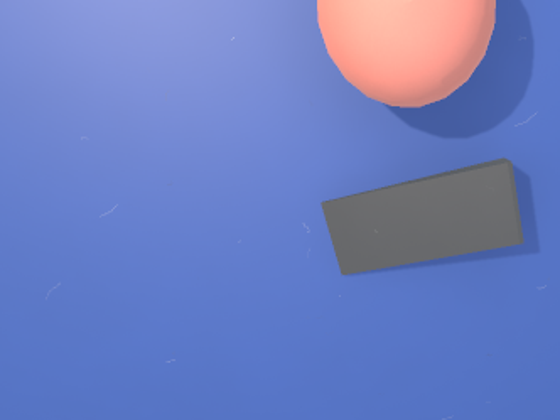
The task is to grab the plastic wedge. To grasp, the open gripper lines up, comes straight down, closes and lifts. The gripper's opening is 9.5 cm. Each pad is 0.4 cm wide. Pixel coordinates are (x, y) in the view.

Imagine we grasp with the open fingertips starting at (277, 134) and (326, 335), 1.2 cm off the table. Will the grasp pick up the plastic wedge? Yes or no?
No
